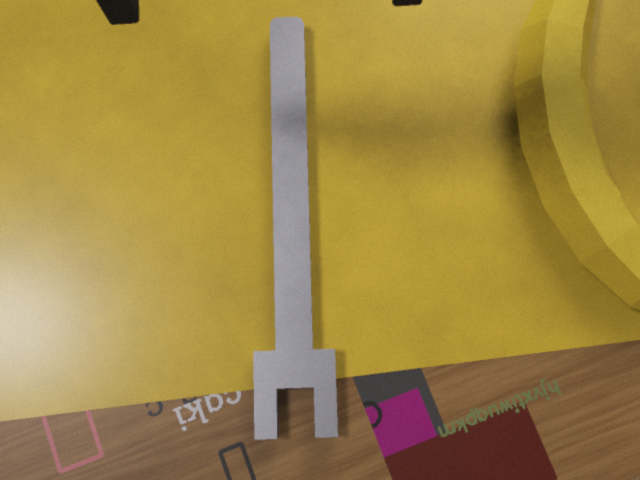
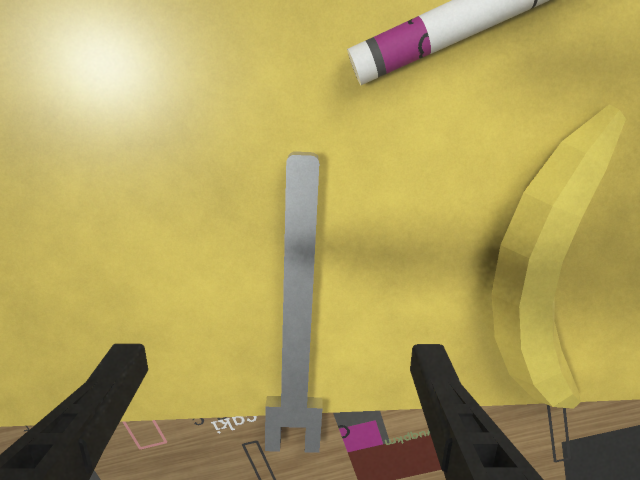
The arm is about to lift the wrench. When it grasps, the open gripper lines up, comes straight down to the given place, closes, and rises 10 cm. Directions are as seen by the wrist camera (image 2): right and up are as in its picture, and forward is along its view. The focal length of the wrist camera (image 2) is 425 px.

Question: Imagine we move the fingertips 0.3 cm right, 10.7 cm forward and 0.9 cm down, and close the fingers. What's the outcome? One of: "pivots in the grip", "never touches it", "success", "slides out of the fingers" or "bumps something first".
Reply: success

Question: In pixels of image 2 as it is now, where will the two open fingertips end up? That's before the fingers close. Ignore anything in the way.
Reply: [231, 319] and [374, 320]

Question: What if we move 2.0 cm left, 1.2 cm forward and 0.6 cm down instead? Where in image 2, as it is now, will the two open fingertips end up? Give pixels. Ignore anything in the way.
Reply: [102, 365] and [343, 365]

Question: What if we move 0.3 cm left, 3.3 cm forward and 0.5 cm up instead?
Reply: [175, 320] and [384, 321]

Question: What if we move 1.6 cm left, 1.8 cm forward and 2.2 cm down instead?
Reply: [121, 408] and [352, 408]

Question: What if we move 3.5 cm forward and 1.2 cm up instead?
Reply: [184, 299] and [391, 300]

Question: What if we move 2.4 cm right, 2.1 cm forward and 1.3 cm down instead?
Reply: [241, 378] and [467, 379]

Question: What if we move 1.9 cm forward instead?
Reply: [170, 341] and [398, 342]
